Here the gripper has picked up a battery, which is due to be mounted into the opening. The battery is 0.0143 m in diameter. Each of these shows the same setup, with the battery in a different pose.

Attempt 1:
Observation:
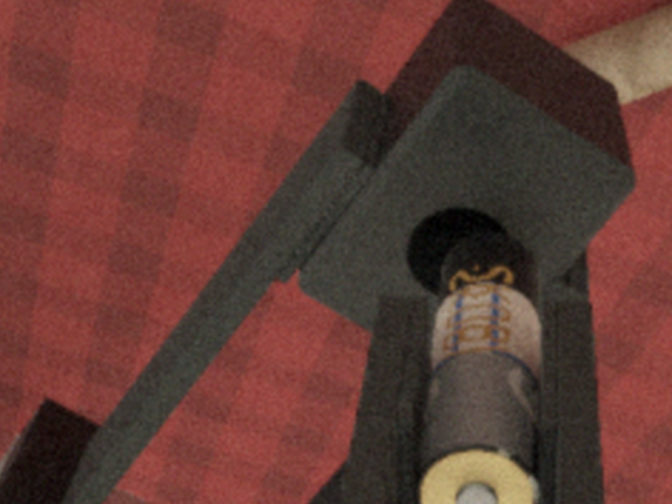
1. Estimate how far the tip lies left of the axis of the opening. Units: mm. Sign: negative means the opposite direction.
-4.6
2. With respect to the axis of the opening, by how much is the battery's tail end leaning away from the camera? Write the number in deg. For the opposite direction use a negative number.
0
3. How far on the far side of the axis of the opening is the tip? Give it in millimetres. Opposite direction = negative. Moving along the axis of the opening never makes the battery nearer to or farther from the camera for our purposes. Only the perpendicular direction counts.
0.0
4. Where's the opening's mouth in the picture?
[459, 254]

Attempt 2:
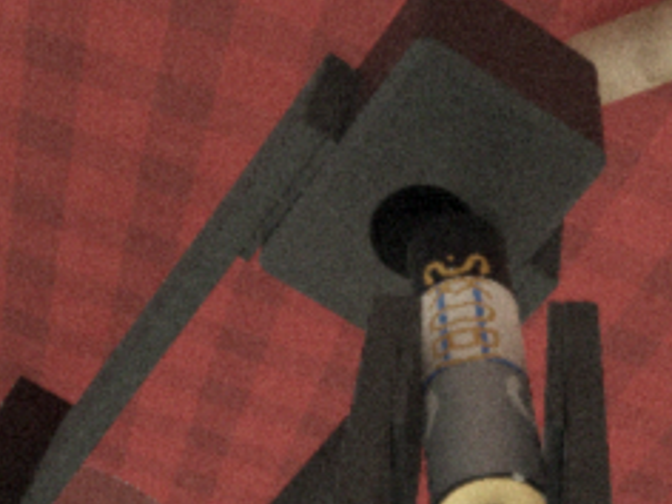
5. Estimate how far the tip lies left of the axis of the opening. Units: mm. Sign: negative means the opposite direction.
-5.1
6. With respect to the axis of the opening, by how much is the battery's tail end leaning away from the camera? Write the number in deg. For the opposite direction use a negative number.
8
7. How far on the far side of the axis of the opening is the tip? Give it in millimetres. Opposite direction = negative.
1.4
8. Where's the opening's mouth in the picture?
[423, 233]

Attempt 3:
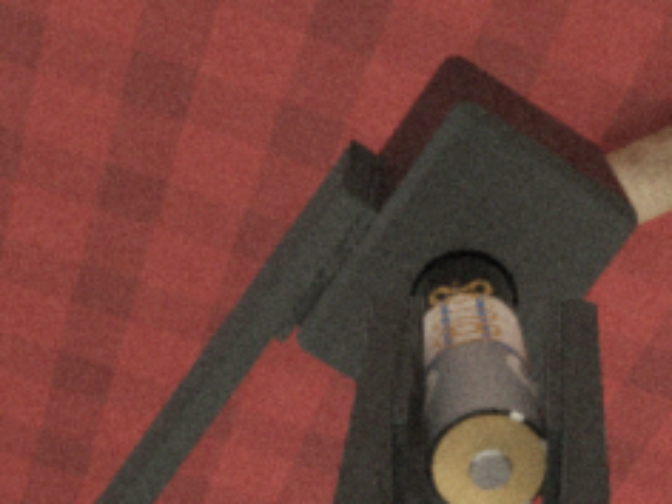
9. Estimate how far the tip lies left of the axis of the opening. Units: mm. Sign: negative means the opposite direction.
0.2
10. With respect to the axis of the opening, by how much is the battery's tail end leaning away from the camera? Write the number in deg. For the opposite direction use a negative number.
0
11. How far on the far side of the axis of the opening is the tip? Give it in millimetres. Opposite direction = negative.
-0.2
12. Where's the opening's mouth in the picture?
[463, 300]

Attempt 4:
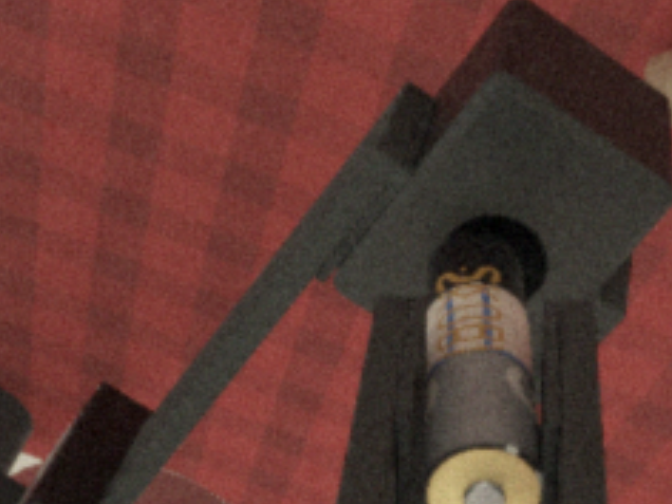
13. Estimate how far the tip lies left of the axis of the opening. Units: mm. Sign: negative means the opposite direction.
2.7
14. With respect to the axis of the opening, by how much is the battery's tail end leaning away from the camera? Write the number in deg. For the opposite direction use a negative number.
-2
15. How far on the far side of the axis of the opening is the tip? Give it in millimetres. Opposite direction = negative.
0.5
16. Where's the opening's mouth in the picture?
[494, 262]

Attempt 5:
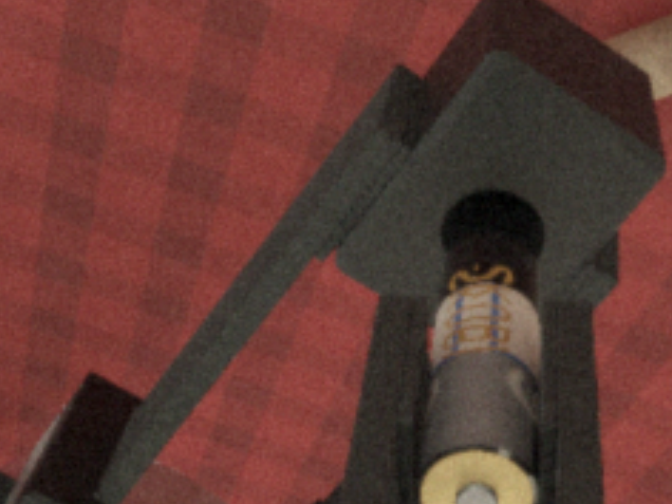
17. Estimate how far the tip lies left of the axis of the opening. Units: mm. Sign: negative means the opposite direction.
0.0
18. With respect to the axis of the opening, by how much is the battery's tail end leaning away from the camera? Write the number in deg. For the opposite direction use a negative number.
0
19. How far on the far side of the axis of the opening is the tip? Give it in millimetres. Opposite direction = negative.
0.0
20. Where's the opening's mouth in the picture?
[492, 235]
